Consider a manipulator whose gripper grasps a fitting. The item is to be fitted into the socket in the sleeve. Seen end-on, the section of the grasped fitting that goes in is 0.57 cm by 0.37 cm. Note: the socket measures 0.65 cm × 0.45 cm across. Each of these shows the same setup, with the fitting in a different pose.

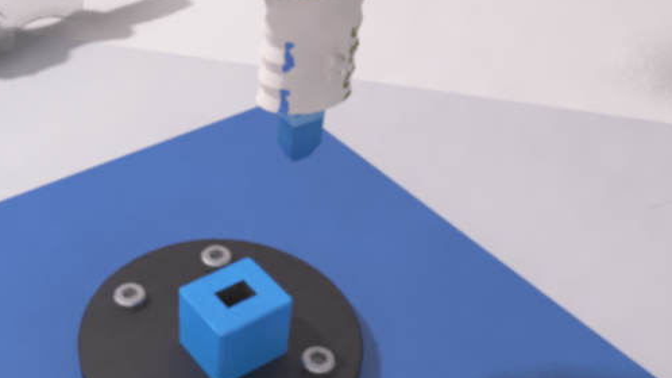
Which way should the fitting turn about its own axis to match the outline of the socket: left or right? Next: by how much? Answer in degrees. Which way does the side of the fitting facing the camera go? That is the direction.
2.5° right
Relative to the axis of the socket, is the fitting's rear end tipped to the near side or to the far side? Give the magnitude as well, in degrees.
2.4° to the far side
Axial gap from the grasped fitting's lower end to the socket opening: 25.5 mm

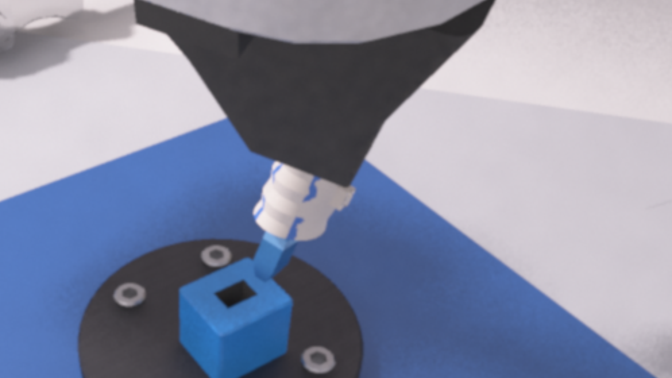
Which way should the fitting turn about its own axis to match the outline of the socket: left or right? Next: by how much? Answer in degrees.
21.6° left
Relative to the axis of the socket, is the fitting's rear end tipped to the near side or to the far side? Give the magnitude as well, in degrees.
13.5° to the far side
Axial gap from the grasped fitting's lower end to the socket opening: 9.7 mm

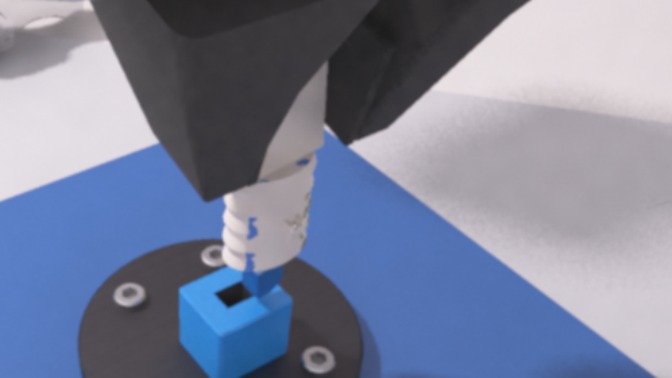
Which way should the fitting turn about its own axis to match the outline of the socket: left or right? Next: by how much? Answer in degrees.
5.9° left
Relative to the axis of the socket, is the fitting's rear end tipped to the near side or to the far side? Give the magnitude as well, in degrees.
0.0°
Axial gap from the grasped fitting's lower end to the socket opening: 1.5 mm

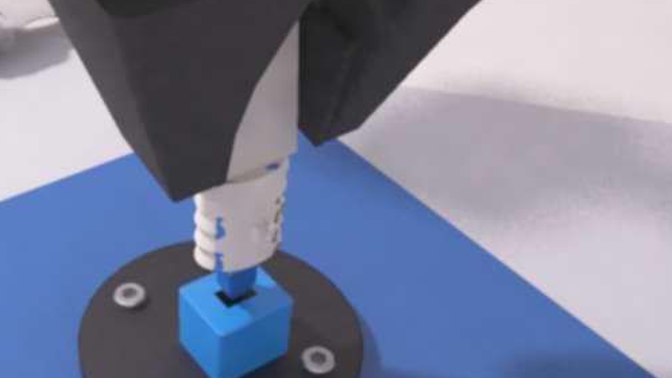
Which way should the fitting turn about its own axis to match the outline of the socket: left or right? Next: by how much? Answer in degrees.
0.0°
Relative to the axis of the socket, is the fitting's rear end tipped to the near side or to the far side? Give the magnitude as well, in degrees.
0.0°
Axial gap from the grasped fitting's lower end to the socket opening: 0.2 mm

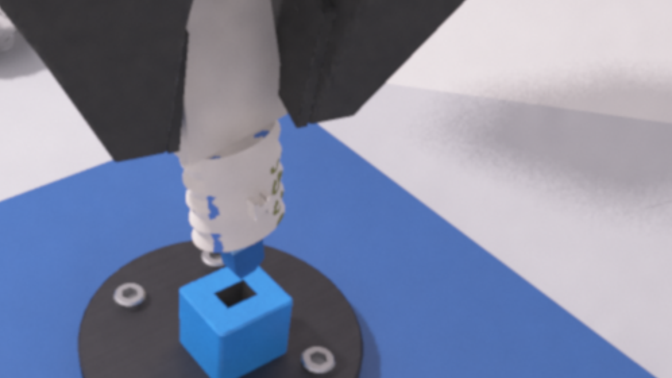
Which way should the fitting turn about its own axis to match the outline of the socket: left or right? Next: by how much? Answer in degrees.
1.6° left
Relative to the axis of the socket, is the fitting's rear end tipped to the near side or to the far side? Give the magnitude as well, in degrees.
3.3° to the near side
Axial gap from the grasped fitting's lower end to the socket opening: 9.8 mm

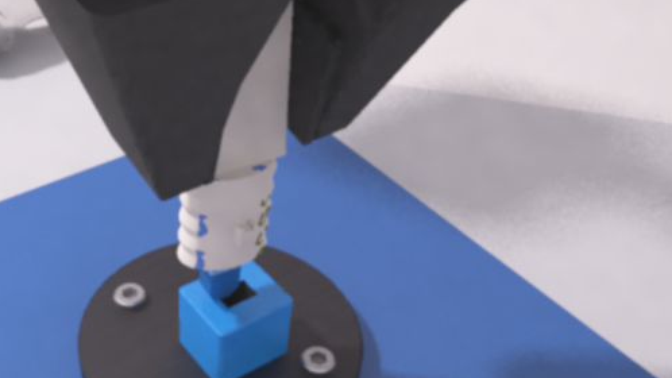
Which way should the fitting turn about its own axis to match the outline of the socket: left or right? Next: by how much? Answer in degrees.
3.9° right
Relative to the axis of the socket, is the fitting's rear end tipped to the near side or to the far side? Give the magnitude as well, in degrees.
1.6° to the far side
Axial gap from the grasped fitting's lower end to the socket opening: 0.2 mm

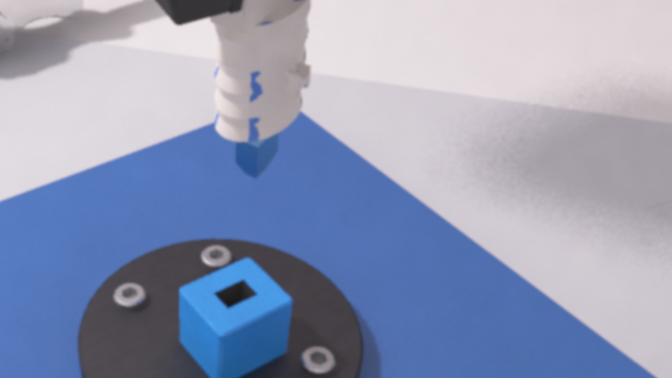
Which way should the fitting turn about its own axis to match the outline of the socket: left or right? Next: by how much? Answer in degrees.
20.9° left
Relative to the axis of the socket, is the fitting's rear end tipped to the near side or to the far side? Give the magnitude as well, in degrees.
3.6° to the near side
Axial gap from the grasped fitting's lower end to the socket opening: 27.4 mm

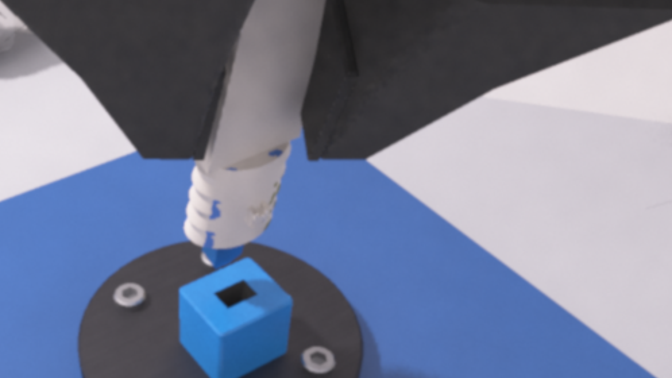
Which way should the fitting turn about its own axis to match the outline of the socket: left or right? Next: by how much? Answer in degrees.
0.5° left
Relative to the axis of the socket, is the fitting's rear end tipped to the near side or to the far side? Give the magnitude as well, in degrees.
8.6° to the near side
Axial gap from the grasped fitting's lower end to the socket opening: 4.9 mm
